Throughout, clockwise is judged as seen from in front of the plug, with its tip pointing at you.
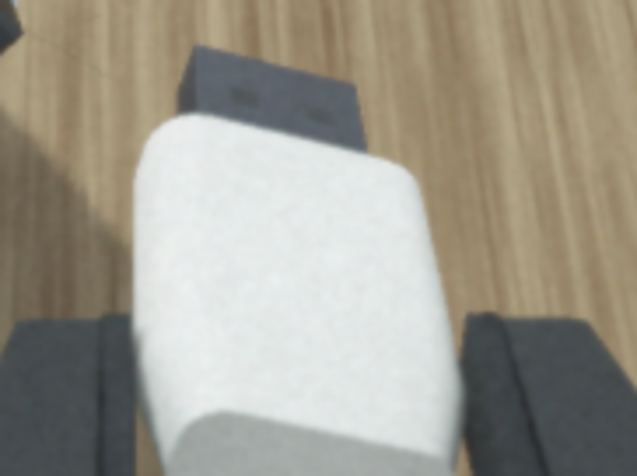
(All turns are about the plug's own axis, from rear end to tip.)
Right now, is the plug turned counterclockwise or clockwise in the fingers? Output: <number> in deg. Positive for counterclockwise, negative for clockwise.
16

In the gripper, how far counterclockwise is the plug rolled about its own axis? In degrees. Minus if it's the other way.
16
